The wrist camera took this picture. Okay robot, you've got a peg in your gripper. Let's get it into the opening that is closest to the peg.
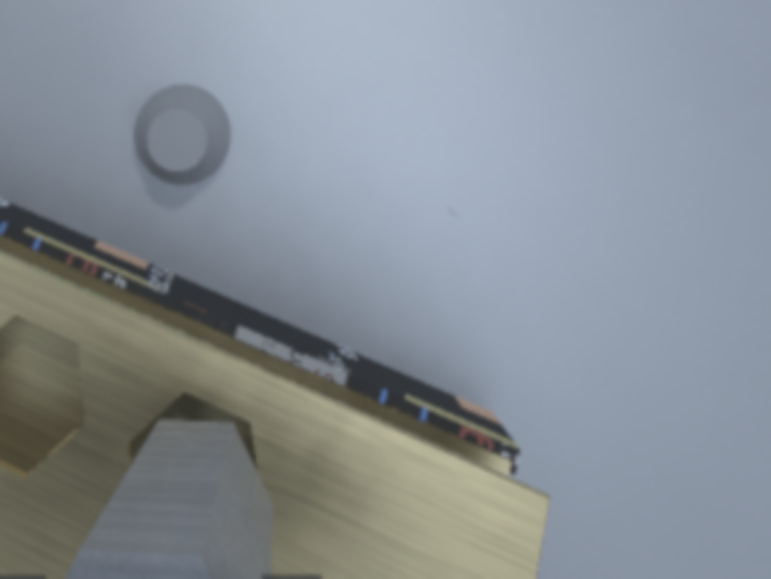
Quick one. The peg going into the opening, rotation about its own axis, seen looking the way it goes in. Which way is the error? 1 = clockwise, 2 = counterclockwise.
2

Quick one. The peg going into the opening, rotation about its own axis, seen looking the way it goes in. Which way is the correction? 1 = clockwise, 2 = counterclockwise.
1

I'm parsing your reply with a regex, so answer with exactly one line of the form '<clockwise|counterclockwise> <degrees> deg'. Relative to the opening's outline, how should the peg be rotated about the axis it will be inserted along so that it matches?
clockwise 21 deg

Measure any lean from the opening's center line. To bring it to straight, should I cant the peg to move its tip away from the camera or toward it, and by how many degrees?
Tip toward the camera, 3°

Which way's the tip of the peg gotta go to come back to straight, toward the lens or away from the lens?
Toward

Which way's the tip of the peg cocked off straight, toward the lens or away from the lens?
Away

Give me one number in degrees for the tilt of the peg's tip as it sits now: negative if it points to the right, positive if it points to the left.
-7°
